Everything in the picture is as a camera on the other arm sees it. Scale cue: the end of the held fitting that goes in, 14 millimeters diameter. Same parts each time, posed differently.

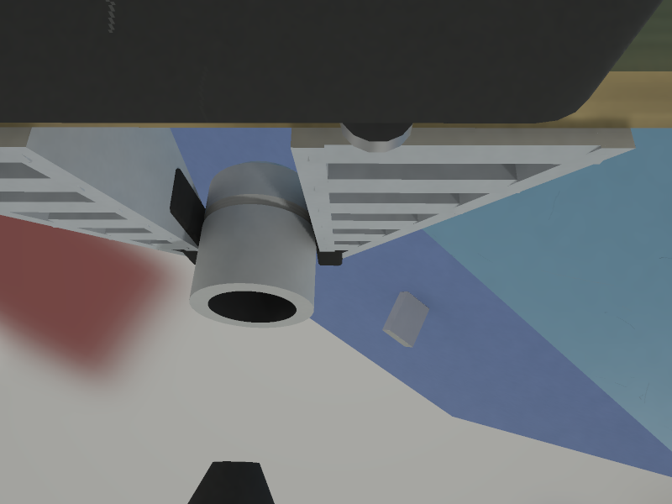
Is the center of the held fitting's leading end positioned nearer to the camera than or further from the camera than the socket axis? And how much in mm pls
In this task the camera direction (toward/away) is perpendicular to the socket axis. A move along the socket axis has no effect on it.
0 mm
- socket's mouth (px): (252, 308)
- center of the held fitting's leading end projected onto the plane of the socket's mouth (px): (252, 308)
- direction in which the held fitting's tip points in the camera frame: [0.01, -0.88, 0.47]

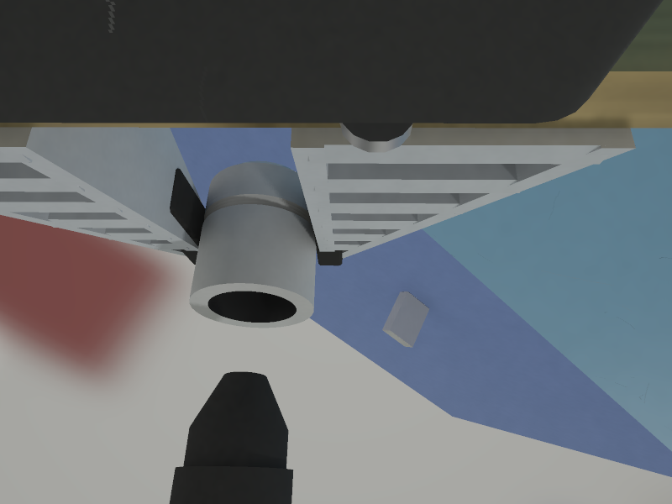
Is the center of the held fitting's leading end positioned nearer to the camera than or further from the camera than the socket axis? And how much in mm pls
0 mm
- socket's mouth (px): (252, 308)
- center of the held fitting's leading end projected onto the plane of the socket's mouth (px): (252, 308)
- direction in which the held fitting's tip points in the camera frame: [0.01, -0.88, 0.47]

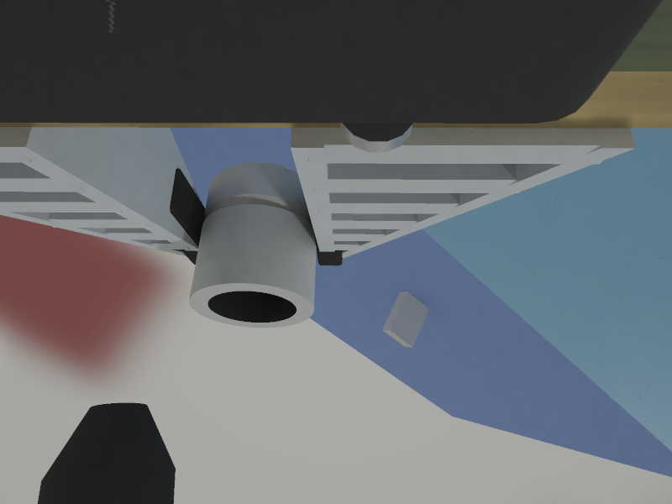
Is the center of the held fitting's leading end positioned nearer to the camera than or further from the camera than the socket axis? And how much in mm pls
nearer, 6 mm
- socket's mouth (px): (252, 308)
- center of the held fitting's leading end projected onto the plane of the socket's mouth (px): (148, 279)
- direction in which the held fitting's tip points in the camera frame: [-0.09, -0.90, 0.42]

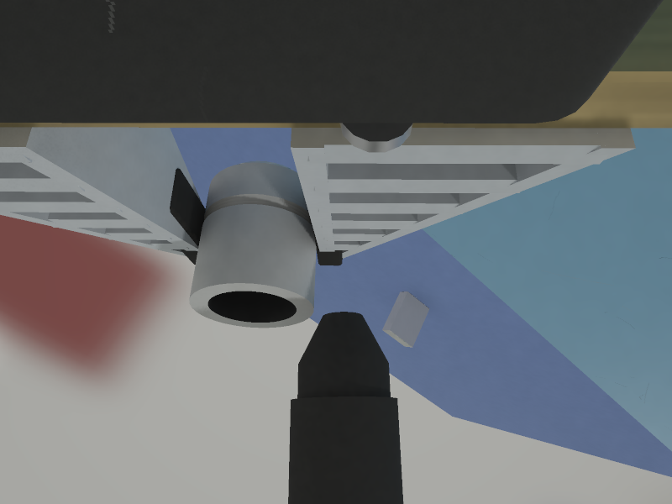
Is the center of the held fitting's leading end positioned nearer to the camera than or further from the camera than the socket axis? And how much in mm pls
nearer, 2 mm
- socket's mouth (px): (252, 308)
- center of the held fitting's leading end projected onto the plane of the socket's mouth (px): (342, 307)
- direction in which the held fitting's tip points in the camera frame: [-0.01, -0.94, 0.35]

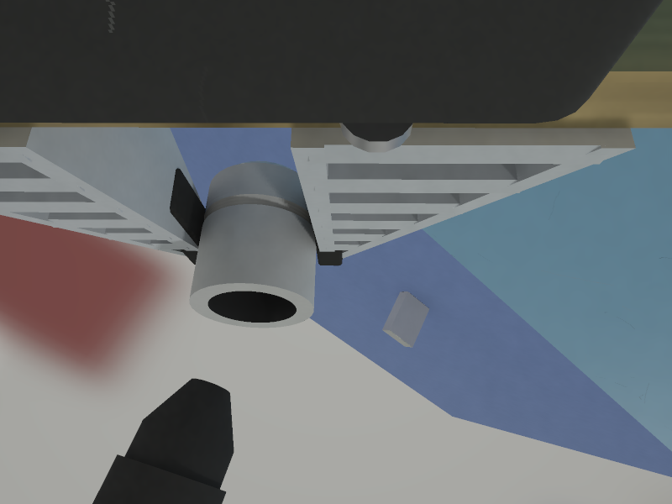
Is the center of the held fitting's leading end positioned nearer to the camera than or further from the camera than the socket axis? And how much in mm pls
further, 4 mm
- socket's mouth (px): (252, 308)
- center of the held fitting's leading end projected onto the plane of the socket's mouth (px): (221, 313)
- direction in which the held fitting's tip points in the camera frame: [0.28, -0.81, 0.51]

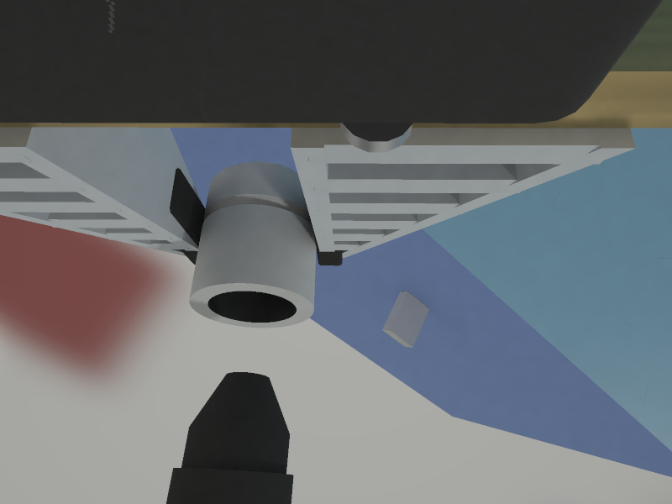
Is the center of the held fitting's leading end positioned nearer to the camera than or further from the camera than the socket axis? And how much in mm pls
nearer, 1 mm
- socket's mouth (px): (252, 308)
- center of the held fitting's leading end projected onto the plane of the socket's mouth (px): (255, 305)
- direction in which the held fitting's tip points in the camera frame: [0.05, -0.88, 0.47]

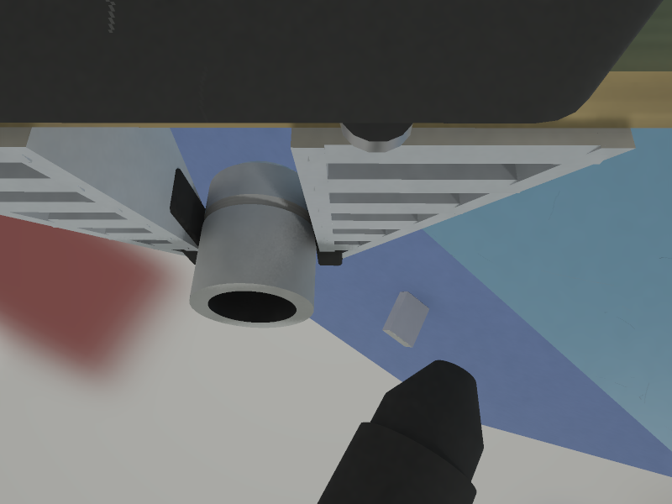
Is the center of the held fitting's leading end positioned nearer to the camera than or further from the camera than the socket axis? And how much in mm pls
nearer, 5 mm
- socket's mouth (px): (252, 308)
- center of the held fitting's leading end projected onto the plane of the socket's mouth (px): (445, 297)
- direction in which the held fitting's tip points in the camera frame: [0.51, -0.72, 0.47]

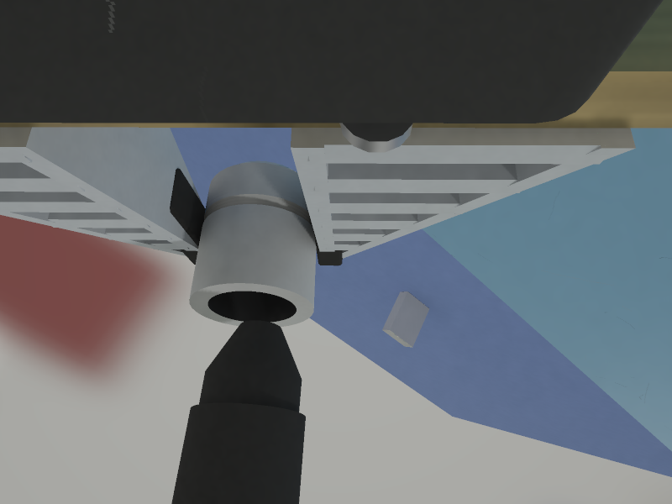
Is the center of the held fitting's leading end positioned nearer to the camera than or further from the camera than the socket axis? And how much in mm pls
nearer, 3 mm
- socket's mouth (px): (252, 308)
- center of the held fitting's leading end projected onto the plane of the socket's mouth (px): (263, 302)
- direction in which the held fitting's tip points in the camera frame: [0.05, -0.88, 0.48]
